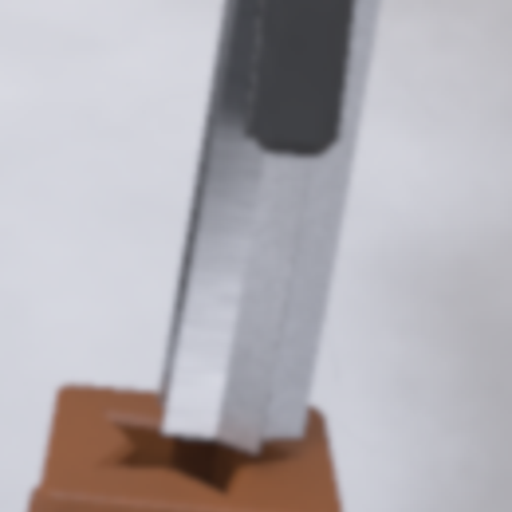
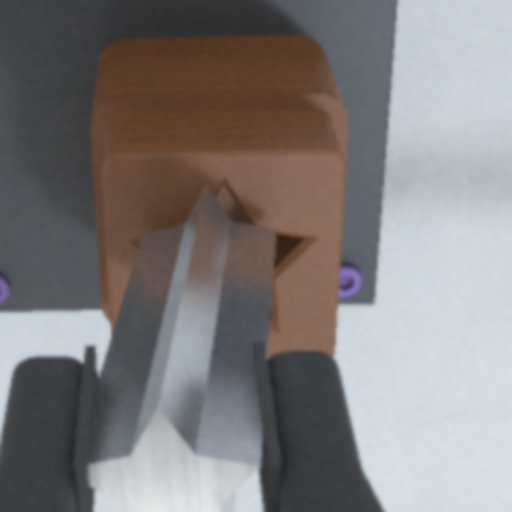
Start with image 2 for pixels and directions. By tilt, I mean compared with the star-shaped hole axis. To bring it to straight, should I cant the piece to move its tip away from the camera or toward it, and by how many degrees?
Tip toward the camera, 4°
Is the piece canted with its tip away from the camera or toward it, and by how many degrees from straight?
Tip away from the camera, 4°
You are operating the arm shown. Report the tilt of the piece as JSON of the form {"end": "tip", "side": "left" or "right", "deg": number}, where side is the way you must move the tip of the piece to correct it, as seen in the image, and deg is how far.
{"end": "tip", "side": "left", "deg": 6}
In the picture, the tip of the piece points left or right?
right
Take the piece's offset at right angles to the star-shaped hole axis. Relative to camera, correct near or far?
Far
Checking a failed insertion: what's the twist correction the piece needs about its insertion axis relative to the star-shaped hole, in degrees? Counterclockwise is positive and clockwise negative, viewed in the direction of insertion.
-4°
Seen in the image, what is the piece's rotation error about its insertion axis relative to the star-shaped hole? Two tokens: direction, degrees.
anticlockwise 4
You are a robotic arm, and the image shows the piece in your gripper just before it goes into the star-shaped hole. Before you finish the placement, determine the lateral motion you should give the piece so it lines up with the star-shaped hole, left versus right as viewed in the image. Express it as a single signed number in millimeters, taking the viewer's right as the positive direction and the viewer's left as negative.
+1.5 mm
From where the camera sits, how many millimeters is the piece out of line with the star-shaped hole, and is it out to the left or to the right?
1.5 mm, to the left
